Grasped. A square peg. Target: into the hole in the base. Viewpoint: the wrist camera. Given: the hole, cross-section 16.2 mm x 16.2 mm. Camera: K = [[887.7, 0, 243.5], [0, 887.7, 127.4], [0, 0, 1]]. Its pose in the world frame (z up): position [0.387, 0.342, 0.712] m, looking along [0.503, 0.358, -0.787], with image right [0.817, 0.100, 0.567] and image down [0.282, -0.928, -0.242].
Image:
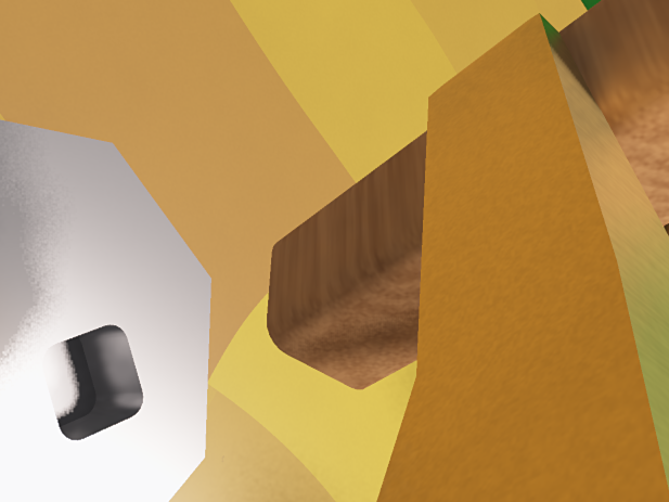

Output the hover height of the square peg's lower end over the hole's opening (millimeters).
62.5 mm
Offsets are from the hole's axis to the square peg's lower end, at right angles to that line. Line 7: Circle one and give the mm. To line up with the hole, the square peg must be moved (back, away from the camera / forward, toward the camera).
Back, away from the camera, 1.4 mm
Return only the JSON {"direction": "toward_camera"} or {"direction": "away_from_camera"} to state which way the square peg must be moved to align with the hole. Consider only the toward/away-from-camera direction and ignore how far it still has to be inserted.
{"direction": "away_from_camera"}
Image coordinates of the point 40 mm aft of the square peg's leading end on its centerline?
(623, 118)
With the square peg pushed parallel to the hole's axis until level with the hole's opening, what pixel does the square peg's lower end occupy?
(85, 342)
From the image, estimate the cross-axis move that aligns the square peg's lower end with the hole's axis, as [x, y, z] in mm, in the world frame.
[2.8, -6.0, 0.0]
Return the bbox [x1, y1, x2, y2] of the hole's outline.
[37, 319, 148, 447]
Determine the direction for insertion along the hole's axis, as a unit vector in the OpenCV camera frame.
[-0.57, 0.24, 0.79]
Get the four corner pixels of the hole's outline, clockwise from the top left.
(37, 350), (121, 319), (148, 410), (64, 447)
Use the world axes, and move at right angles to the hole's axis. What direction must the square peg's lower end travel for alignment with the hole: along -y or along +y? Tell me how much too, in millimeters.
-y, 6.0 mm
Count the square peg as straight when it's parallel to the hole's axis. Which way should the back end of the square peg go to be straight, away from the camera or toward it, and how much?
Toward the camera, 7.9 degrees.
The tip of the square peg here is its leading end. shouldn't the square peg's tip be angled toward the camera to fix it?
no
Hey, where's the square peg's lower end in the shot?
(320, 313)
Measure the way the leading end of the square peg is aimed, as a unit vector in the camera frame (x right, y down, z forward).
[-0.61, 0.54, 0.58]
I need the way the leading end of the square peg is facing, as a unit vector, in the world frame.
[-0.05, -0.36, -0.93]
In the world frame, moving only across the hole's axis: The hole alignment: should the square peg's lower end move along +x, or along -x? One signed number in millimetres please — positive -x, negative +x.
-2.8
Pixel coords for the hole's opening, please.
(94, 381)
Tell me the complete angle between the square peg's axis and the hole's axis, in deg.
21.3°
